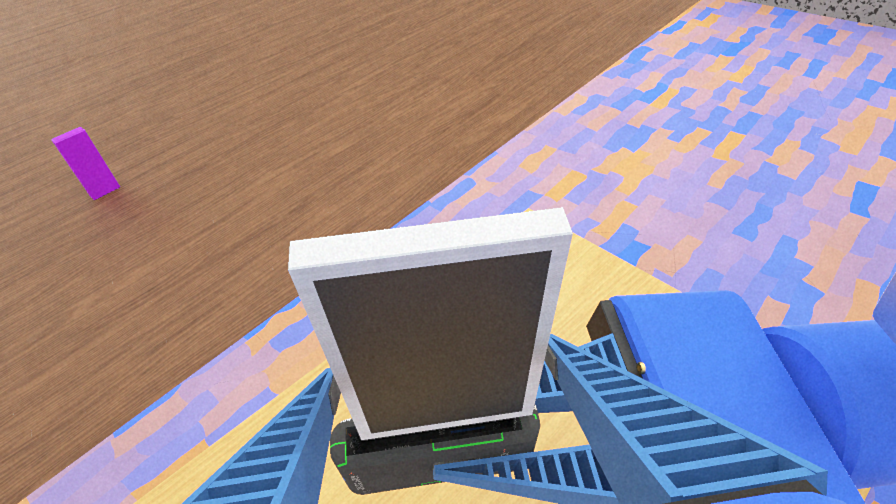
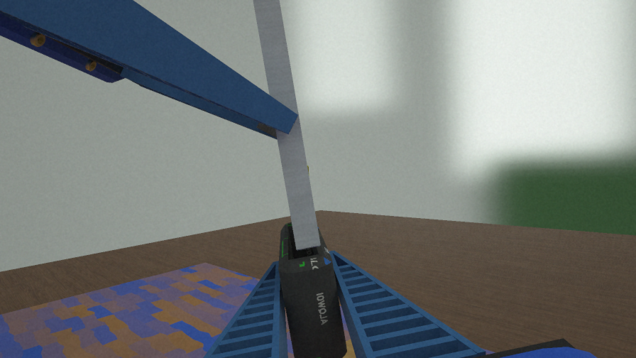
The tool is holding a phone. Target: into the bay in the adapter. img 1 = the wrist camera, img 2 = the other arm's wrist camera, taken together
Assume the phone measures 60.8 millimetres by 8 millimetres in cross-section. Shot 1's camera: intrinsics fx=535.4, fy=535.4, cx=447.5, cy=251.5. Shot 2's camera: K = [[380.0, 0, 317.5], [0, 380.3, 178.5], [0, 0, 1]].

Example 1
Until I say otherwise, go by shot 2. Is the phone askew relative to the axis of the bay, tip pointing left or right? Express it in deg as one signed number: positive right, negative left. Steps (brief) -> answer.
Tip at (304, 229)
50 mm back along its center line: (283, 106)
If it were straight, that would be at (282, 106)
The difference has a component of 0.1 px right
At about 2.54 px/mm, that's 0.1 / 2.54 = 0.0 mm
Its back end leans asin(0.0 / 50) = 0° that way
=> 0

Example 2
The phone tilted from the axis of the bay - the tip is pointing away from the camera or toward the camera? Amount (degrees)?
0 degrees

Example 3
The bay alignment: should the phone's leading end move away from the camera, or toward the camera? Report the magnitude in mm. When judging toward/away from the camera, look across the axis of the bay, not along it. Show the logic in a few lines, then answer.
Shot 2: tip at (304, 229), bay at (300, 236)
Shot 1: tip at (446, 416), bay at (433, 428)
Let g be the gap along the axis, d the offset away from shot 2's camera, and s the offset to the right in shot 2
s ≈ 2.1 mm
In shot 2 it looks 2.4 mm out along the axis: 0.97 g + 0.22 d = 2.4
In shot 1 it looks 5.1 mm across the axis (right is positive): -1.0 d + 0.02 s = 5.1
Solving: g = 3.6 mm, d = -5.1 mm
=> away, 5.1 mm

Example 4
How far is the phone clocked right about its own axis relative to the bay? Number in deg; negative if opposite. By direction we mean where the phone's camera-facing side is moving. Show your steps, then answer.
Across its tip, its midline runs from (294, 231) to (313, 227)
Matched to the bay, that would run from (294, 231) to (313, 227)
So it's rolled about 0°
=> 0
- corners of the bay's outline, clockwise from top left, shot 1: (345, 427), (516, 402), (522, 429), (345, 456)
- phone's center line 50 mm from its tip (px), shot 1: (440, 347)
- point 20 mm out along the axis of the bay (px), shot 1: (430, 405)
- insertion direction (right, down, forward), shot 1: [0.03, 0.63, 0.77]
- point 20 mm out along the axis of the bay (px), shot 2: (291, 189)
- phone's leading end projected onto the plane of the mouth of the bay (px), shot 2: (305, 238)
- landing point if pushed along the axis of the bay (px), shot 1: (446, 420)

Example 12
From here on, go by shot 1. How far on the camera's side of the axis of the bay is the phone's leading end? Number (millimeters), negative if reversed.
-2.2
